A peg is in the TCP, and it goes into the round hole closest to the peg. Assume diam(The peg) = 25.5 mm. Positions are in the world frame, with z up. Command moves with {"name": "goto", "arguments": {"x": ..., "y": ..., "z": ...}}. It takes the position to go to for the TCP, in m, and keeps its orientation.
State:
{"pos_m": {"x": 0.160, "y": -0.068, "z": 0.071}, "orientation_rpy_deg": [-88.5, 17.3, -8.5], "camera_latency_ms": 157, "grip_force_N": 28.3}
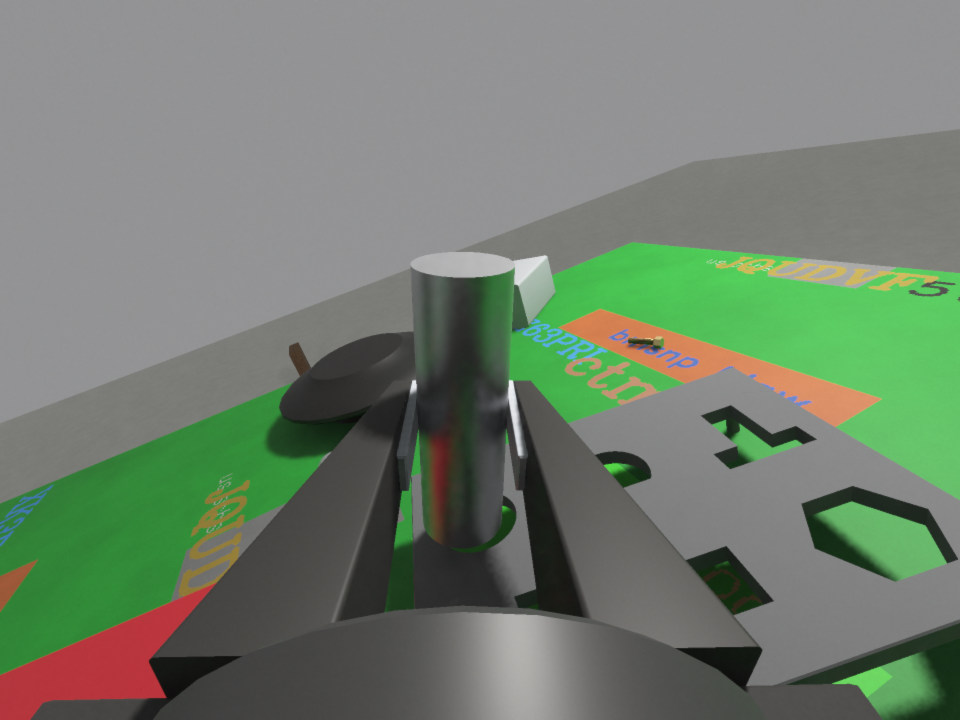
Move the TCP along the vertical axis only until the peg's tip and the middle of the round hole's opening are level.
{"name": "goto", "arguments": {"x": 0.160, "y": -0.068, "z": 0.065}}
